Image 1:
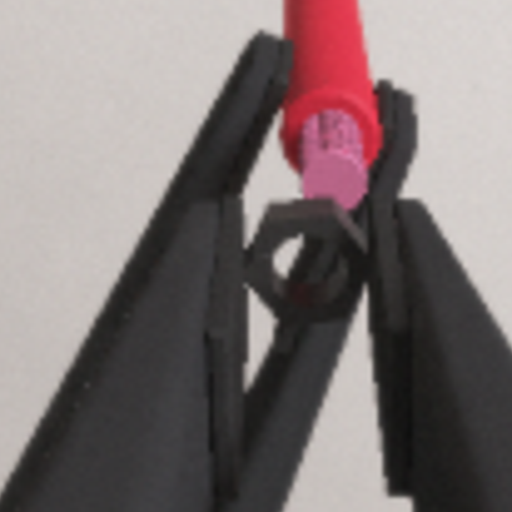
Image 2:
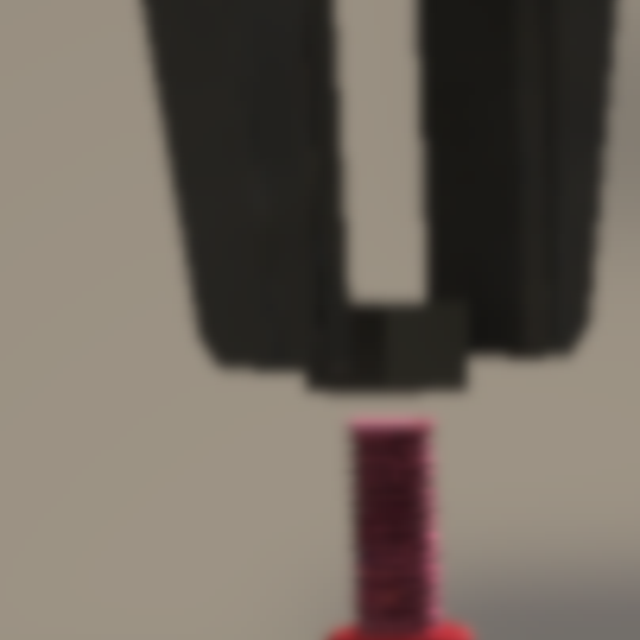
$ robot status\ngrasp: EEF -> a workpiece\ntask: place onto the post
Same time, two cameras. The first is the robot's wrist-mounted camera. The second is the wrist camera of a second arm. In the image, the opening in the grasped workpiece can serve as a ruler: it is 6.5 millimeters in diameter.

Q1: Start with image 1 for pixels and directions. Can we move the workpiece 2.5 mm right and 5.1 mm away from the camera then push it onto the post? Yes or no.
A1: No. That move goes the wrong way. Move the workpiece 2.5 mm right and 5.1 mm toward the camera. Then slide it straight on.
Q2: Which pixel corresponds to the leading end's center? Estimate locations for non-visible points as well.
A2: (306, 249)
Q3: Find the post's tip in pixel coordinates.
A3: (333, 184)
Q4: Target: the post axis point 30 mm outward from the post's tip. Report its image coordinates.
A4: (342, 323)
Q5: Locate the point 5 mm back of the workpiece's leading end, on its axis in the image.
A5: (308, 271)
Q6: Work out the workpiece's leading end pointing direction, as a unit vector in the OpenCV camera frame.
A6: [-0.07, -0.40, 0.91]
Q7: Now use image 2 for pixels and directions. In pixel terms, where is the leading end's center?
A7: (387, 390)
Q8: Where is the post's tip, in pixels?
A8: (389, 420)
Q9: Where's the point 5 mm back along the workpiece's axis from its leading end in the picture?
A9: (385, 303)
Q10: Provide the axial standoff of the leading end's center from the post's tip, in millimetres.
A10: 2.3 mm
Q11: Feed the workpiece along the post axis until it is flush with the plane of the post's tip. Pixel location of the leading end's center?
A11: (388, 429)
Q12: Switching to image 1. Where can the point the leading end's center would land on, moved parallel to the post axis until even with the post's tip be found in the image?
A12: (306, 240)
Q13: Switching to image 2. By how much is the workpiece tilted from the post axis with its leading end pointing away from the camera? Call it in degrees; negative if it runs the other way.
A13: 0
